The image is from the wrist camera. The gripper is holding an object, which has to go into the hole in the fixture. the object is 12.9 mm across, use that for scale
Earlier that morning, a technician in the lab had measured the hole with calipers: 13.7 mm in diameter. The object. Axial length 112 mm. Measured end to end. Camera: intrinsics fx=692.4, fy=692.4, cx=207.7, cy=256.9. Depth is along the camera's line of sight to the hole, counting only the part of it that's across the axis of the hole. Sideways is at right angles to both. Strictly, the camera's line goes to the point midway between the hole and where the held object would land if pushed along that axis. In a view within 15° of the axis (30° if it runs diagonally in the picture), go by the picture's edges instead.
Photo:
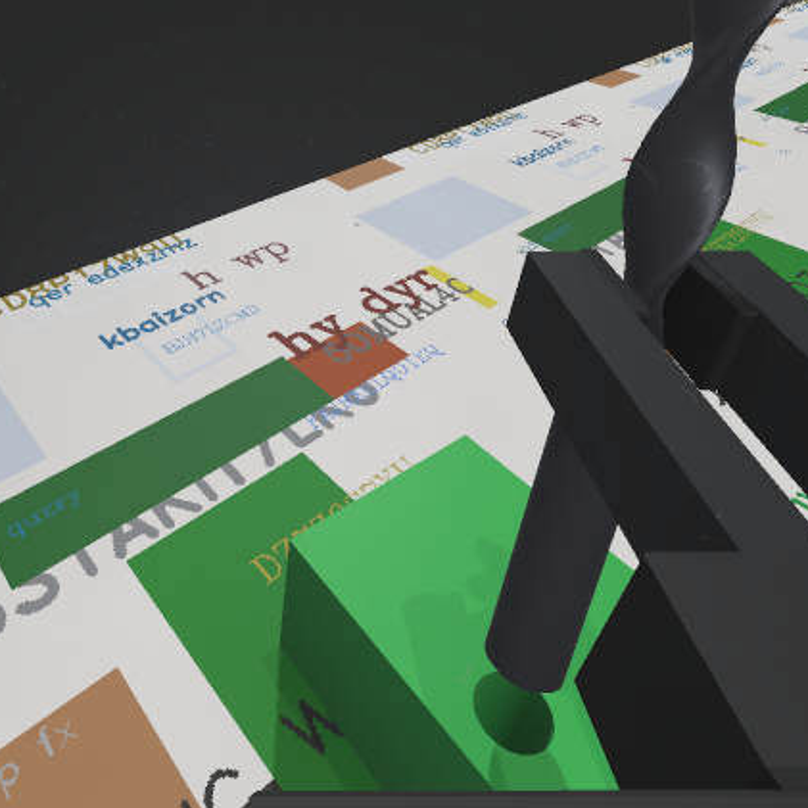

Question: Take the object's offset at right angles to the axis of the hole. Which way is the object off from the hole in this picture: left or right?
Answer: left
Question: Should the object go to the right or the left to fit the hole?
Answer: It should go to the right.
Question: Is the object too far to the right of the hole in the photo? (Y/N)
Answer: N
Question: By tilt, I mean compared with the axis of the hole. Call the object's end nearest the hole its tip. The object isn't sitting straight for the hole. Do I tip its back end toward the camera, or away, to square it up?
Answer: Toward
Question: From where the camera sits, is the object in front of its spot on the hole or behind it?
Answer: behind
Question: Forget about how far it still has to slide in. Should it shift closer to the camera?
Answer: Yes
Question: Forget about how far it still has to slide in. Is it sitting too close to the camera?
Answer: No
